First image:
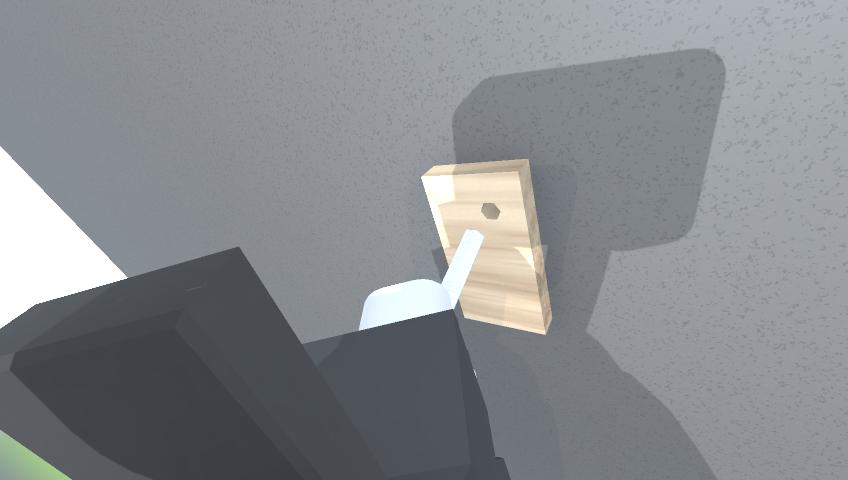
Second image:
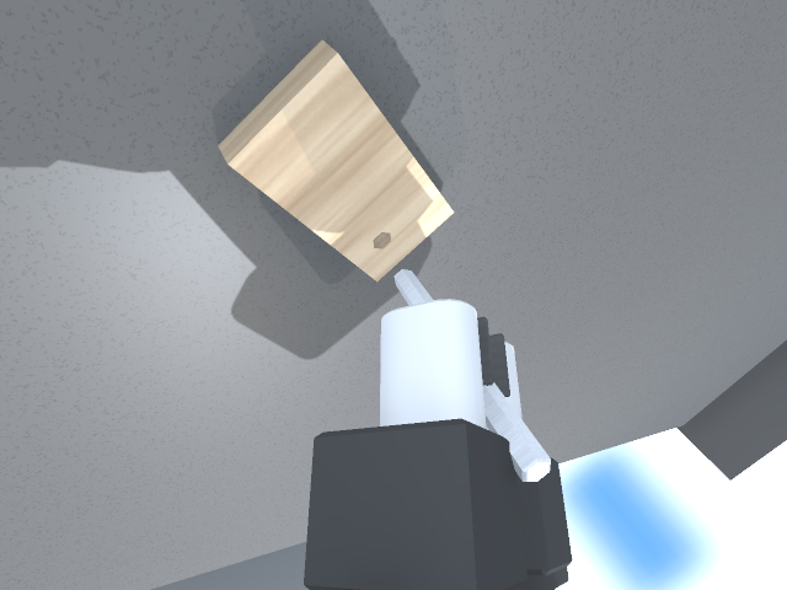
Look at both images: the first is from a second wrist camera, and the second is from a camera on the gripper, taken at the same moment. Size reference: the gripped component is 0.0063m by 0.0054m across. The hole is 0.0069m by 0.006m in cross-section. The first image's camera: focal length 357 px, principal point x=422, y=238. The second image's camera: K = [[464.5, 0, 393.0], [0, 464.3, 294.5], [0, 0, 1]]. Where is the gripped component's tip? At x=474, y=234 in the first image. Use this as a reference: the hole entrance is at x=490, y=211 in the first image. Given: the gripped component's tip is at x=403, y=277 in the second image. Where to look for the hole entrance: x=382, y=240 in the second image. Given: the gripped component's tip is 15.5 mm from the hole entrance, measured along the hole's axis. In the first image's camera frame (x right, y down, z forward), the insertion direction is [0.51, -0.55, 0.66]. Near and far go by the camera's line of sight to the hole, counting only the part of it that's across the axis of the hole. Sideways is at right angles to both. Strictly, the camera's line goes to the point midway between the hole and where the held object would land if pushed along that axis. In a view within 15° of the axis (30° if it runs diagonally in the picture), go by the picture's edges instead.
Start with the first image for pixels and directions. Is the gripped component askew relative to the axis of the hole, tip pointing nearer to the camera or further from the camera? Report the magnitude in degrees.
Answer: 13.4° nearer
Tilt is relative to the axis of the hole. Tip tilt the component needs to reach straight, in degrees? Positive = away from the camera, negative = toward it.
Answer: +13.4°
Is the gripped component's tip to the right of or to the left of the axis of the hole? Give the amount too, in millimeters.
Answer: 0.7 mm right
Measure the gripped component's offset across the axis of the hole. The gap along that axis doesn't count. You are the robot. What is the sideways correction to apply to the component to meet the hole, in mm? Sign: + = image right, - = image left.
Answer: -0.7 mm
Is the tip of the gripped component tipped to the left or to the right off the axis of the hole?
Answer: Left
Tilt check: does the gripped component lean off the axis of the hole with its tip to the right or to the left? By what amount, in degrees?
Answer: 11.5° left
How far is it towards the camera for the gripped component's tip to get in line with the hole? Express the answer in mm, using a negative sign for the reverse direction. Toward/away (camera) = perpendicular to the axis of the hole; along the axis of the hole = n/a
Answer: -2.0
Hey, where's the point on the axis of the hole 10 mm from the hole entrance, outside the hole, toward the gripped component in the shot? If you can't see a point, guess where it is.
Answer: x=477, y=227
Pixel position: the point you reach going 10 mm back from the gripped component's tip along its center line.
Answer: x=462, y=263
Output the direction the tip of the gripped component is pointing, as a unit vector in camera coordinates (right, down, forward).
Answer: [0.41, -0.77, 0.48]
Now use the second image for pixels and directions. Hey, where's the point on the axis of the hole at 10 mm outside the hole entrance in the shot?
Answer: x=397, y=260
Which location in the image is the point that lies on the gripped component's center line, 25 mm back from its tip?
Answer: x=435, y=324
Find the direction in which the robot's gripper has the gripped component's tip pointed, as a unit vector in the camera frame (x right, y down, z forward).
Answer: [-0.31, -0.50, 0.81]
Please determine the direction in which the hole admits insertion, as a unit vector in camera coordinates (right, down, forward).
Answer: [-0.47, -0.65, 0.60]
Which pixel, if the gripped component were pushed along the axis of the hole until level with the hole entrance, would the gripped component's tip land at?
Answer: x=379, y=246
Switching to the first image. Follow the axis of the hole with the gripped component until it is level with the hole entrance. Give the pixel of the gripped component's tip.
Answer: x=495, y=208
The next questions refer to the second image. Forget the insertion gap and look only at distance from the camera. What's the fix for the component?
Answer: Move it toward the camera.
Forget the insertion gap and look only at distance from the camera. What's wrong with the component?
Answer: Too far from the camera.
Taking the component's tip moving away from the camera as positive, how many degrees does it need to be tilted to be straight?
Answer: -17.5°
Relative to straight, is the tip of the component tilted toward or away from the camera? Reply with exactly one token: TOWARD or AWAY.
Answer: AWAY
